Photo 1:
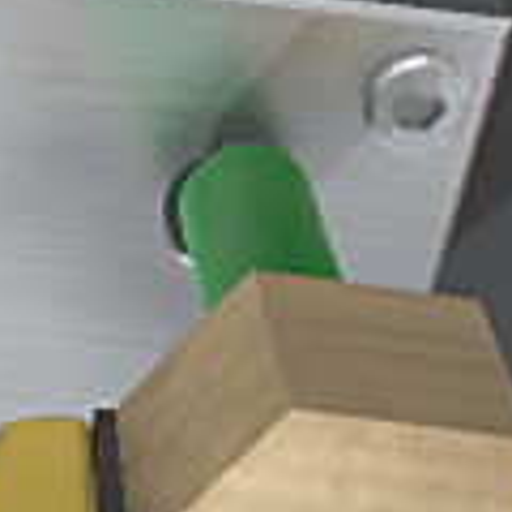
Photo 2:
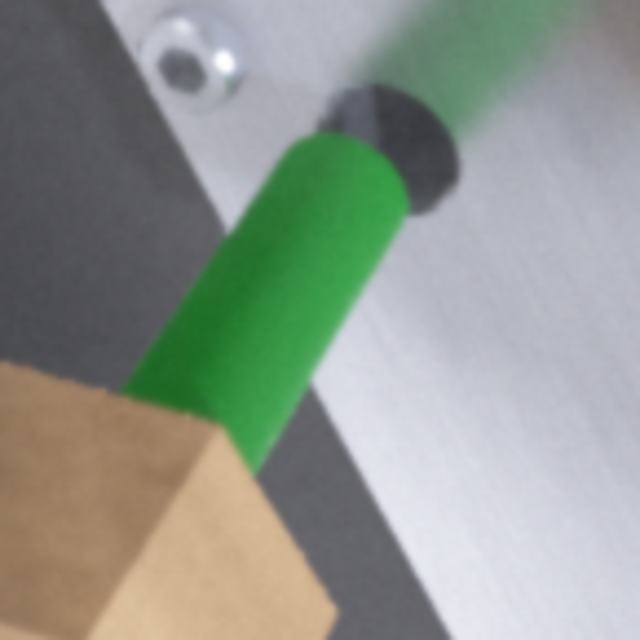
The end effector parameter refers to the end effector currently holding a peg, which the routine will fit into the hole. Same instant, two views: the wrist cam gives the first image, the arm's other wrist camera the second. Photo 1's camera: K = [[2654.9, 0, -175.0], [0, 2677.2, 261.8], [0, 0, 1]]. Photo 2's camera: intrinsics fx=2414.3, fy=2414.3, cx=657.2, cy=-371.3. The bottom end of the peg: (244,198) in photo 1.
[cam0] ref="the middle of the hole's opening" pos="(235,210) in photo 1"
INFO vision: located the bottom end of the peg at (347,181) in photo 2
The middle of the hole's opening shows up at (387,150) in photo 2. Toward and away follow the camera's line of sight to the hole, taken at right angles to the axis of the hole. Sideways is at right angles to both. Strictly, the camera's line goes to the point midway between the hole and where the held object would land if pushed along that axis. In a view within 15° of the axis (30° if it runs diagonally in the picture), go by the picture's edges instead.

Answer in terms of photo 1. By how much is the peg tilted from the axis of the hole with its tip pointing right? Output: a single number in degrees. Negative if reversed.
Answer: 3
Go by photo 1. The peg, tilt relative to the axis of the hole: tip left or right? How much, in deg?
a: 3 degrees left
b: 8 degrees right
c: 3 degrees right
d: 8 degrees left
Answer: c
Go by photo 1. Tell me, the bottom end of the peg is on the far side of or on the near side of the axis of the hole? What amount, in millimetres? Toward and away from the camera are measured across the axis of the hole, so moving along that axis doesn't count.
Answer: Near side, 1.9 mm
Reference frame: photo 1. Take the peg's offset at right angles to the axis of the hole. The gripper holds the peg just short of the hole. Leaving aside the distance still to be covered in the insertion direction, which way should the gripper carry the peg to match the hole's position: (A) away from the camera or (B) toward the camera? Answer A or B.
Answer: A
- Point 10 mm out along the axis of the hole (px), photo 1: (266,288)
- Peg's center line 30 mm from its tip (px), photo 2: (105,562)
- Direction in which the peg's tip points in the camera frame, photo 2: [0.29, -0.44, 0.85]
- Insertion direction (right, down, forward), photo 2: [0.32, -0.39, 0.86]
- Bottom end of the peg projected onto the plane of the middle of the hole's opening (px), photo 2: (363,160)
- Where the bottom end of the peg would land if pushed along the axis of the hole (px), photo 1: (237,182)
